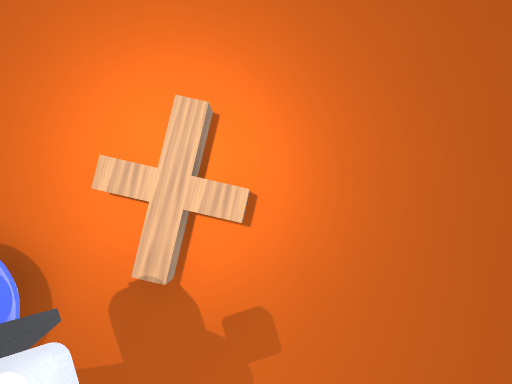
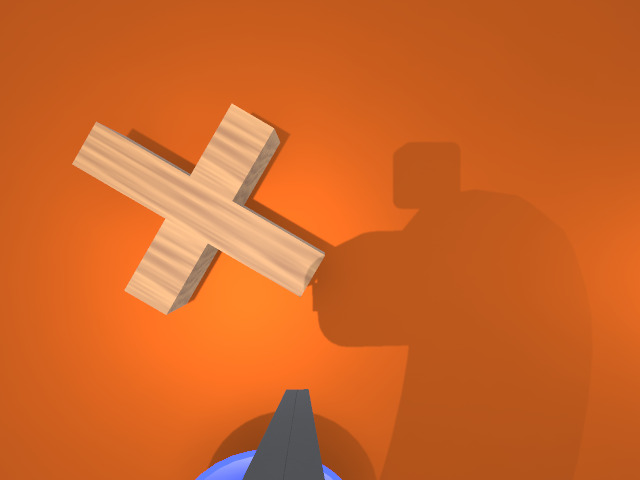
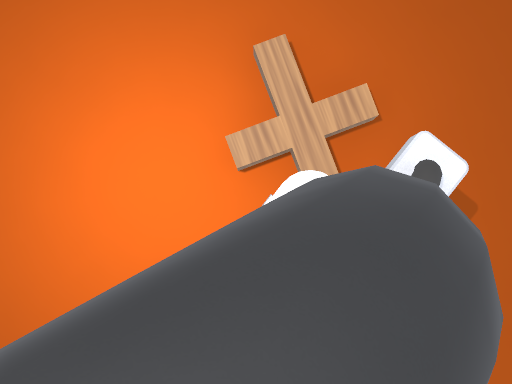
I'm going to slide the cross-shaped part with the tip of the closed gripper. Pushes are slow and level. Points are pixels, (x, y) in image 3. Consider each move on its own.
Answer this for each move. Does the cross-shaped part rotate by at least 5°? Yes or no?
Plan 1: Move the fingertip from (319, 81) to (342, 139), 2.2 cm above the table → Yes
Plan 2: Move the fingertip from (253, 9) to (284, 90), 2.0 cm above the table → No
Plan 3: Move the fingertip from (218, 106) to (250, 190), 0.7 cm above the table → Yes
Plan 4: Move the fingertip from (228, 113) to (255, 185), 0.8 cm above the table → Yes
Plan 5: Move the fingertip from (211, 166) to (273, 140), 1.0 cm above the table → No
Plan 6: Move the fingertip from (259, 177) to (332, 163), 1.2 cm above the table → Yes
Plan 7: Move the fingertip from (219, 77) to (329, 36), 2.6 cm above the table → Yes
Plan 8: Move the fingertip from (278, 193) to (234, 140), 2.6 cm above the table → Yes
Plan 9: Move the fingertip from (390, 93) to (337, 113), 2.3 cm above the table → No
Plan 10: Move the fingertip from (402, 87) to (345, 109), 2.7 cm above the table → No
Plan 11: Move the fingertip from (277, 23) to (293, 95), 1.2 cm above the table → No
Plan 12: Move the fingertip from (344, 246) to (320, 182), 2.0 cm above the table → No
